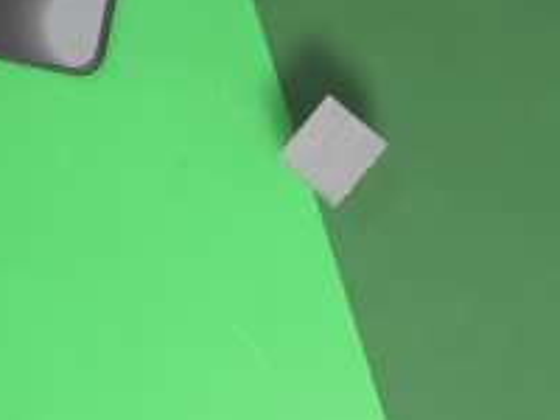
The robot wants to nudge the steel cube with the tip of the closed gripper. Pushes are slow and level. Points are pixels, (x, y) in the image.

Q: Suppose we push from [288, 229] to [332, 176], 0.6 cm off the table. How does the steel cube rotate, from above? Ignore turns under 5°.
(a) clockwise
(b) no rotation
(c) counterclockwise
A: c

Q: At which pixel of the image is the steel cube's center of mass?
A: [331, 154]
